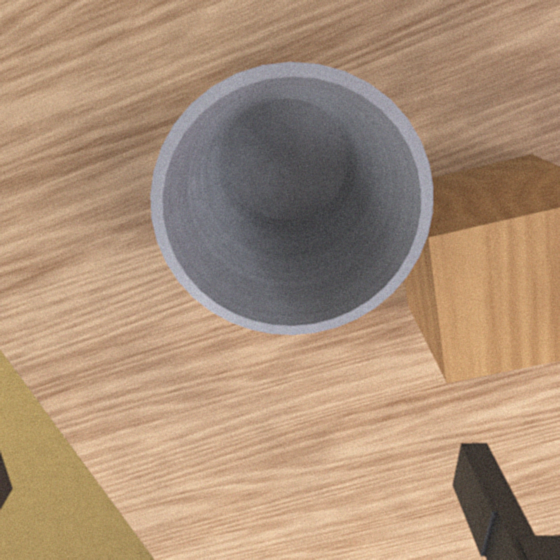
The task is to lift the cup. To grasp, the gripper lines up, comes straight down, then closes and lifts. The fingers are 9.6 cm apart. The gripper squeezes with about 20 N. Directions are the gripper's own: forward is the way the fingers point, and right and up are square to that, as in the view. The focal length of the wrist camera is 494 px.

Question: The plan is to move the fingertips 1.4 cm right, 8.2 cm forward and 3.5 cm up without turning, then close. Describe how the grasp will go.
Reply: It's held firmly, and lifts cleanly.
